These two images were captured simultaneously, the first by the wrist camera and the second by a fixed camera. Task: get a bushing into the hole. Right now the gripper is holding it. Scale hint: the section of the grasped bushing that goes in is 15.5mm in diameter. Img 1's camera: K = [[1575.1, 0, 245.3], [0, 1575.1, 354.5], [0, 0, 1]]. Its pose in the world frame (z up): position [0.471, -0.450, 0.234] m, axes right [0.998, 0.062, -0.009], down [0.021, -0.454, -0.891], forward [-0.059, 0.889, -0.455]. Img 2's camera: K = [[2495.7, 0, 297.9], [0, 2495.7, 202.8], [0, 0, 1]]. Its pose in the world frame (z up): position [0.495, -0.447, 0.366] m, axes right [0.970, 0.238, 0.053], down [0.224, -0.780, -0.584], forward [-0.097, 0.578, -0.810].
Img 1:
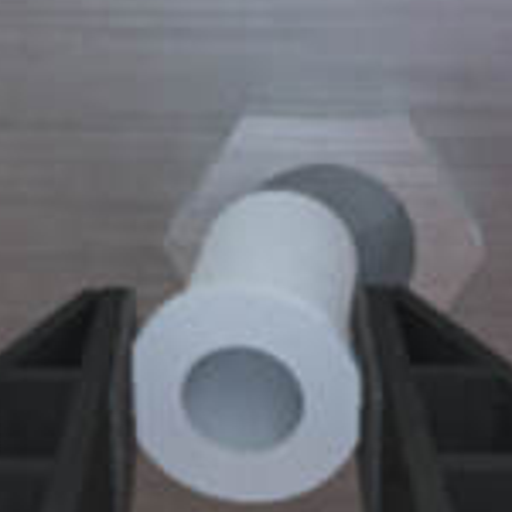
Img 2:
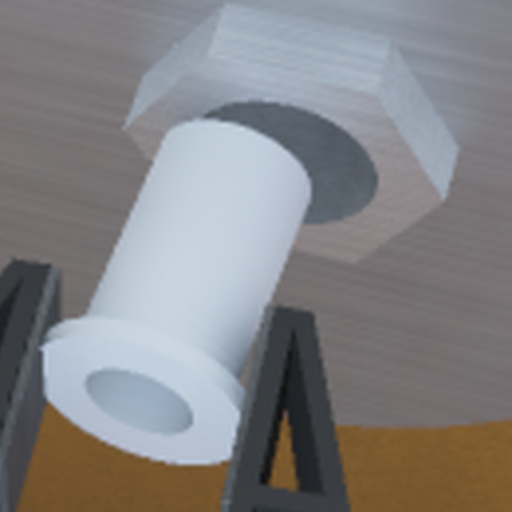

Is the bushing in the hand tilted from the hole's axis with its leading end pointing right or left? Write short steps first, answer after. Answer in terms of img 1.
Leading end at (279, 261)
20 mm back along its center line: (253, 358)
If it were straight, that would be at (270, 351)
The difference has a component of 16.3 px left
At about 11.21 px/mm, that's 16.3 / 11.21 = 1.5 mm
Its tail end leans asin(1.5 / 20) = 4° that way, so its leading end points right
Final answer: right
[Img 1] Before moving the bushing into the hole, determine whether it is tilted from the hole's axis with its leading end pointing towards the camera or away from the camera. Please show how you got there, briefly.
Leading end at (279, 261)
20 mm back along its center line: (253, 358)
If it were straight, that would be at (270, 351)
The difference has a component of 8.4 px away from the camera
At about 9.97 px/mm, that's 8.4 / 9.97 = 0.8 mm
Its tail end leans asin(0.8 / 20) = 2° that way, so its leading end points towards the camera
Final answer: towards
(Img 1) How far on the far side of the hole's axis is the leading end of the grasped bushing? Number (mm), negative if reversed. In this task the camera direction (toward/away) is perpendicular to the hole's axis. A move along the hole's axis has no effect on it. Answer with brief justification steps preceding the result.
Img 1: leading end at (279, 261), hole at (323, 251)
Img 2: leading end at (236, 171), hole at (283, 164)
Let g be the gap along the axis, d the offset away from img 1's camera, and s the offset to the right in img 1
s ≈ -4.3 mm
In img 1 it looks 1.2 mm out along the axis: 0.4 g + 0.92 d + 0.03 s = 1.2
In img 2 it looks 2.0 mm out along the axis: 0.81 g + 0.59 d - 0.04 s = 2.0
Solving: g = 1.8 mm, d = 0.7 mm
Final answer: 0.7
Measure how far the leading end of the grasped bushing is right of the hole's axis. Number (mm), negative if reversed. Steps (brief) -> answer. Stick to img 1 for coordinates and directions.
Leading end at (279, 261), hole at (323, 251)
Gap along the axis ≈ 1.8 mm
Pushed straight in, it lands at (280, 254)
Its miss has a component of 42.2 px left
Scale that way ≈ 9.89 px/mm
Offset = 42.2 / 9.89 = 4.3 mm
Final answer: -4.3
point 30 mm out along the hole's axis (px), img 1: (316, 393)
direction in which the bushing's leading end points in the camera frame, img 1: [0.14, -0.48, 0.86]
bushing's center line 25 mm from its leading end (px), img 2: (148, 381)
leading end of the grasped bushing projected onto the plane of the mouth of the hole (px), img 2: (240, 156)
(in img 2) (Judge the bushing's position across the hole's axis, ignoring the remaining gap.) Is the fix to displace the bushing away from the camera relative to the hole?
No
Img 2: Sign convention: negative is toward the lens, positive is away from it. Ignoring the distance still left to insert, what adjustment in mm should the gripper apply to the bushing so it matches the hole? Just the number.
-1.0
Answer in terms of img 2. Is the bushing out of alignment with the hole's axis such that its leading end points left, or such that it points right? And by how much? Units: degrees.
right, 4°
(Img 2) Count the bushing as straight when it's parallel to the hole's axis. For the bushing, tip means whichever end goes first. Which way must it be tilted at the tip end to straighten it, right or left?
left
